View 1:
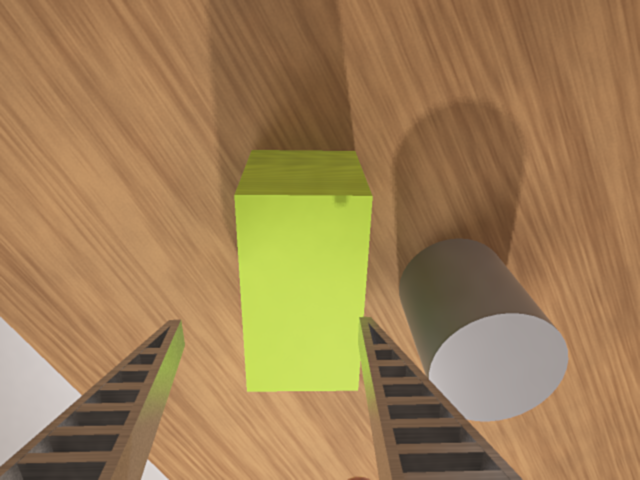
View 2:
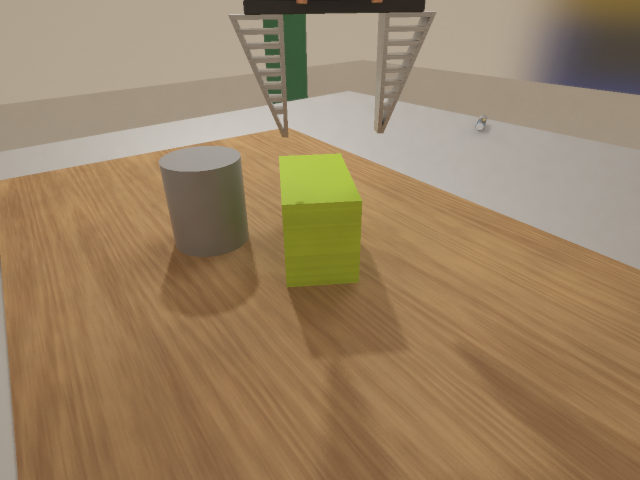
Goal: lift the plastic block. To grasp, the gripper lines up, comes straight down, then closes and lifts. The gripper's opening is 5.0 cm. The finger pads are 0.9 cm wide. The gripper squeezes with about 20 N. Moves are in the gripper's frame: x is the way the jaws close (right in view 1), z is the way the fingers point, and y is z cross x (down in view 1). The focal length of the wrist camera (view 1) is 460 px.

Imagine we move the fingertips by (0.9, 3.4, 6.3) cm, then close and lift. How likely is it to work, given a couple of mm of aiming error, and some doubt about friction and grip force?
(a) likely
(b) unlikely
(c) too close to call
a
